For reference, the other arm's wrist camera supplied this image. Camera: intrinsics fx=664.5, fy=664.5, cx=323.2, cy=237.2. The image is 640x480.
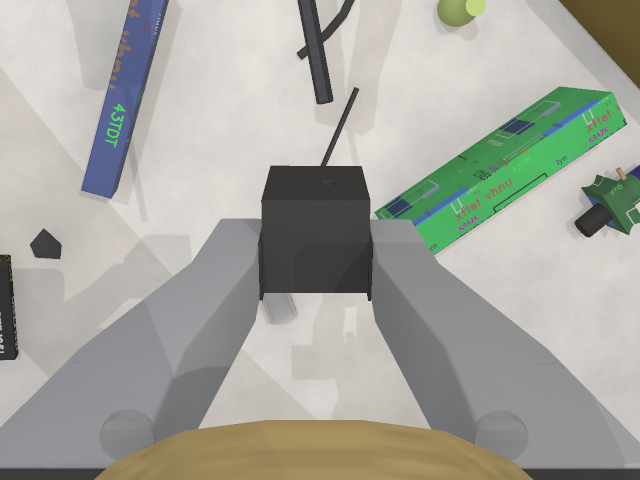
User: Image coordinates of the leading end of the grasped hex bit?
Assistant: [325, 103]
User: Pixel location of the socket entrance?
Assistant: [327, 182]
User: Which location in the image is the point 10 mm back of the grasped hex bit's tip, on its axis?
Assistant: [315, 51]
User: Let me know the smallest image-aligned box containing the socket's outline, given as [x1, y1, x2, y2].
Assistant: [318, 180, 336, 185]
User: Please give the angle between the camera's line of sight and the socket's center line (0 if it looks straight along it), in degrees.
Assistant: 74.6°
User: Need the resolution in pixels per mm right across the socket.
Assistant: 4.5
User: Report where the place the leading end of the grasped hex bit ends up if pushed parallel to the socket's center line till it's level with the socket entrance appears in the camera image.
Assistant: [324, 201]
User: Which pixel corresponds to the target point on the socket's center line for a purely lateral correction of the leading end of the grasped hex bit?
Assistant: [328, 92]
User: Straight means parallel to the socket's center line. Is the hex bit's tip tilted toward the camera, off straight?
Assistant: Yes.
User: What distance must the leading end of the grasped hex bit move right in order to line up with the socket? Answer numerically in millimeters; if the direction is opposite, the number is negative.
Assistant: 0.6
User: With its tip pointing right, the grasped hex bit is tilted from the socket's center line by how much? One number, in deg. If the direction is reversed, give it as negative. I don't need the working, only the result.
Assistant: 11.2
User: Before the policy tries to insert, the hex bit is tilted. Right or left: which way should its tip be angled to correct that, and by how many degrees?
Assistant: Left, 11.2 degrees
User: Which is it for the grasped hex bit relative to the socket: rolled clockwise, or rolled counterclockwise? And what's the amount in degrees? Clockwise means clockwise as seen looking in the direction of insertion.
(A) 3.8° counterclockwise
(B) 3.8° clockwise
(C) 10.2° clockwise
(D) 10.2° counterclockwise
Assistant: C
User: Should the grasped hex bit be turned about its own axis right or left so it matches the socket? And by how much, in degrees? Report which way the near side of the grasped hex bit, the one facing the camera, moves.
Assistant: Right, 10.2°
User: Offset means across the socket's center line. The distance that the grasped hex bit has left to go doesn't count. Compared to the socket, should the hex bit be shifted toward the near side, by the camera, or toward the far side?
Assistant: Toward the far side, 14.4 mm.
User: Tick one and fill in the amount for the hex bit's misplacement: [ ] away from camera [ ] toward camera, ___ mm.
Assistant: Toward camera, 14.4 mm
